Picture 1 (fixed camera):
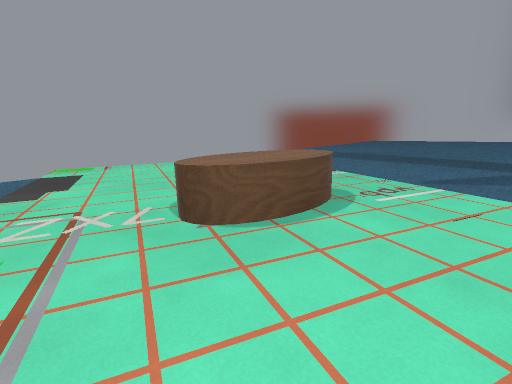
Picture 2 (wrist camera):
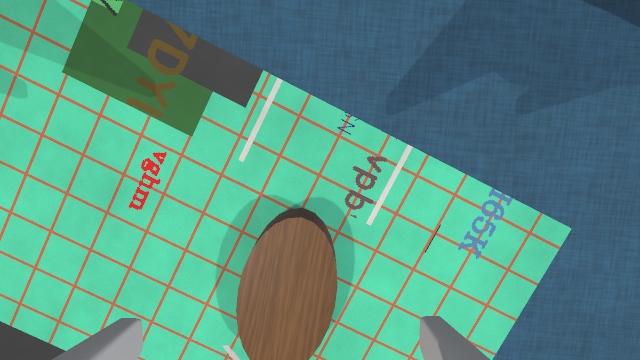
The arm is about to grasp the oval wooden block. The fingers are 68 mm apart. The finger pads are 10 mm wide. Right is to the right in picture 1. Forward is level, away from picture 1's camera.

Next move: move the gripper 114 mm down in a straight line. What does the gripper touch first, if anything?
Nothing
